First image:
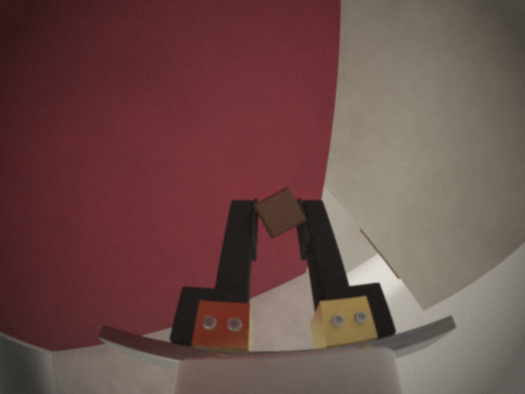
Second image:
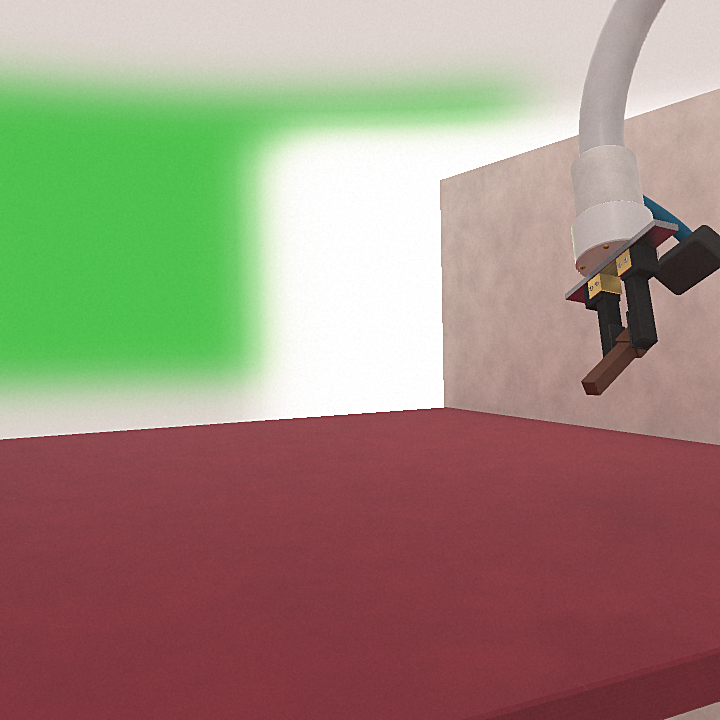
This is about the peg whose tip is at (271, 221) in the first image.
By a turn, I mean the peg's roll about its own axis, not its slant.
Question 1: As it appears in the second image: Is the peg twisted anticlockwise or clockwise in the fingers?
clockwise
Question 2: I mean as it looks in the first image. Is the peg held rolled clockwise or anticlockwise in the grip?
anticlockwise
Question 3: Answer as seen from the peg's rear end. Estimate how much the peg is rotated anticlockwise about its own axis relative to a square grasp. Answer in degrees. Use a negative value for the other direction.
28
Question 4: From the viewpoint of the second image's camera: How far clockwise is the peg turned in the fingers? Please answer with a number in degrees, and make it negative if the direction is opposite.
28
